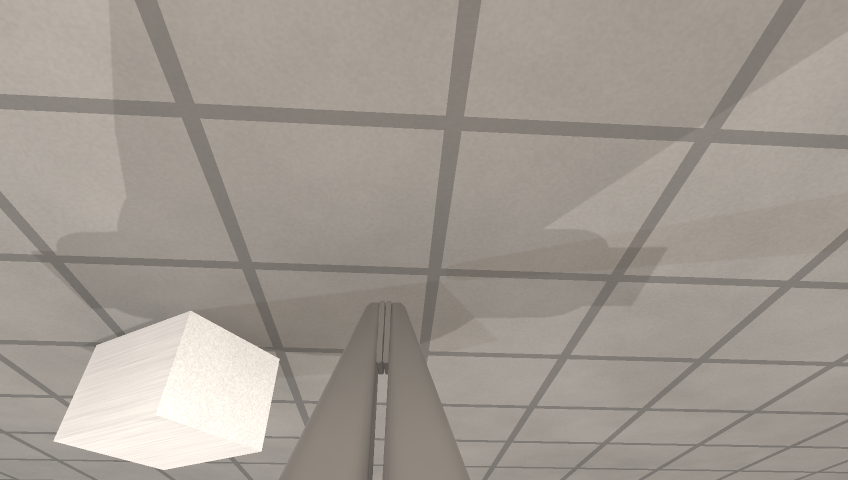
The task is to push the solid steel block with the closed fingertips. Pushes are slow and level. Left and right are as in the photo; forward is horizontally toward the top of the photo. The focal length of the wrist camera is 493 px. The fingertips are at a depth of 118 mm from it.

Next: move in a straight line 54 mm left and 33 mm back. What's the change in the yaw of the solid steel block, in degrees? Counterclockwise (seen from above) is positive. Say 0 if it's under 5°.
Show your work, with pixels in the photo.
The push goes from (386, 308) to (207, 366).
In the photo, it goes mostly left.
The center of mass is at (176, 396). Projected to the push's height, it's at (182, 375).
The push's line passes through the center of mass.
Pushing left, through the center of mass, slides it with almost no turn.
Answer: 0

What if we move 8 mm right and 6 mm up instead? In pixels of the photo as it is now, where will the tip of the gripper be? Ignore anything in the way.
(420, 330)
